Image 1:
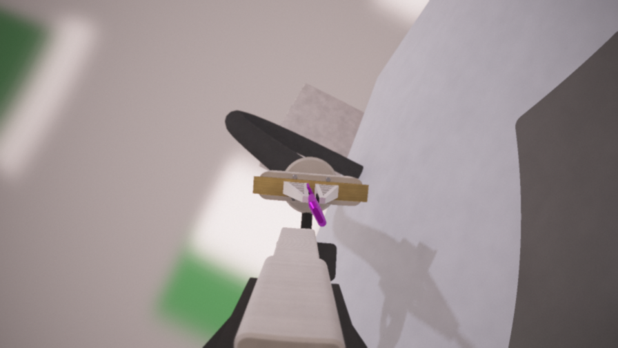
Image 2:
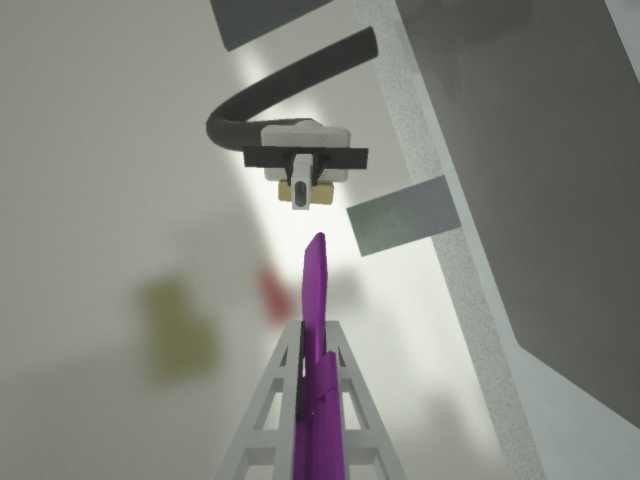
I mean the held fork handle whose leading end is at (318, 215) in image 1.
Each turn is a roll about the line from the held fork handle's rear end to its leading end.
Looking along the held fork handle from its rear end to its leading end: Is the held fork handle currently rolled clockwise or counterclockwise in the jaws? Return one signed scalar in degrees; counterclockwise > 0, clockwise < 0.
-32
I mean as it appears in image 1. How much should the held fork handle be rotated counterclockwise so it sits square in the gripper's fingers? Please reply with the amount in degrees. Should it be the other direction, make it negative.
-32
